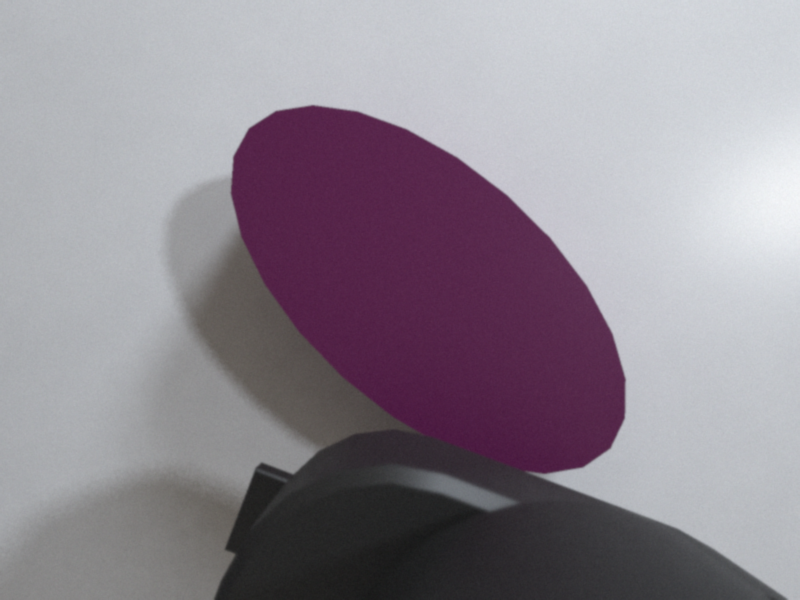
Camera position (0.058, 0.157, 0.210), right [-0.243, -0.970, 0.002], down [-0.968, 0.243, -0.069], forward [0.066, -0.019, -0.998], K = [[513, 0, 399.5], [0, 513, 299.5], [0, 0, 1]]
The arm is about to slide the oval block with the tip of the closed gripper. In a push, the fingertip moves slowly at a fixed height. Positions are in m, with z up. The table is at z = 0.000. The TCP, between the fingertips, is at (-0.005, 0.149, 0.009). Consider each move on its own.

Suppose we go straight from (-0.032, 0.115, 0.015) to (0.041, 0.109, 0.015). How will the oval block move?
It slides, and turns counterclockwise by about 20° (seen from above).

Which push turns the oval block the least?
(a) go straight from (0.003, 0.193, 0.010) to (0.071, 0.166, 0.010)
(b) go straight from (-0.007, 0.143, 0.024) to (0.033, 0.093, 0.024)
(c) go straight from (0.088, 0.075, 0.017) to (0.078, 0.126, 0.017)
(c)

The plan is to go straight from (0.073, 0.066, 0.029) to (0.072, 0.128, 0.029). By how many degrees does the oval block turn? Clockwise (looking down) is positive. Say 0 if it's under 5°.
0
